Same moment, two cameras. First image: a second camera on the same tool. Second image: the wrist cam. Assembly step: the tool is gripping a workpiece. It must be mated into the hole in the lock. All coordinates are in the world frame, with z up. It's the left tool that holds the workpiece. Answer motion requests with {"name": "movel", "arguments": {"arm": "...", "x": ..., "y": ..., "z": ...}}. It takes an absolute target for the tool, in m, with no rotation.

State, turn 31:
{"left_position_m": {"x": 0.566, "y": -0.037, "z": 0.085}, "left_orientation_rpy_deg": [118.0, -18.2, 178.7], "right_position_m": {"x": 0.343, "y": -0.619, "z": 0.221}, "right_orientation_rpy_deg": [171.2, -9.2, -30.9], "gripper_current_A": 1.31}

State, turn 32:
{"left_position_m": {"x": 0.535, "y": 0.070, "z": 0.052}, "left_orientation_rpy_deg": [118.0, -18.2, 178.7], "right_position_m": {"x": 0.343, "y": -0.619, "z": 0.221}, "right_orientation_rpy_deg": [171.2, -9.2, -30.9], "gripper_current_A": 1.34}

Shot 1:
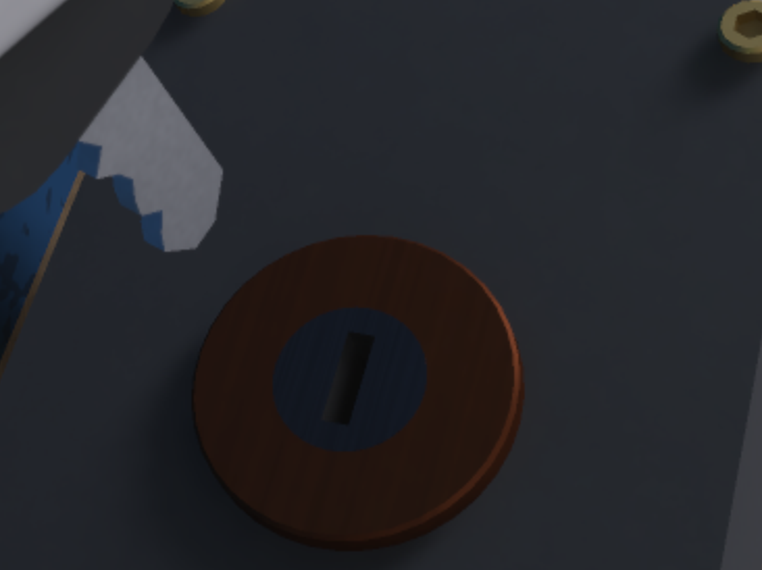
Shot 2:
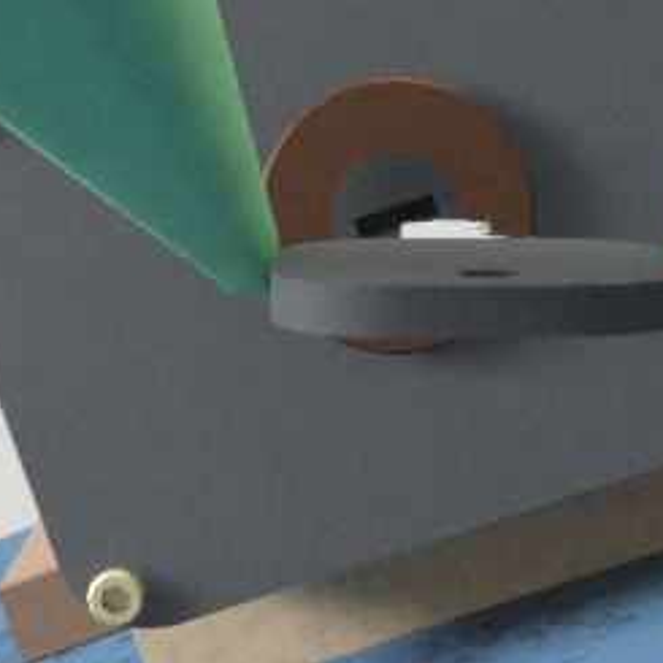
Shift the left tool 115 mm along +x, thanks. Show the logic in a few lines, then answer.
Now at {"x": 0.535, "y": 0.070, "z": 0.052}
Move by {"x": 0.115, "y": 0.000, "z": 0.000}
x: 0.535 + 0.115 = 0.650
y: 0.070 + 0.000 = 0.070
z: 0.052 + 0.000 = 0.052
Answer: {"name": "movel", "arguments": {"arm": "left", "x": 0.650, "y": 0.070, "z": 0.052}}
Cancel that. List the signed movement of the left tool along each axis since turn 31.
{"x": -0.031, "y": 0.107, "z": -0.033}
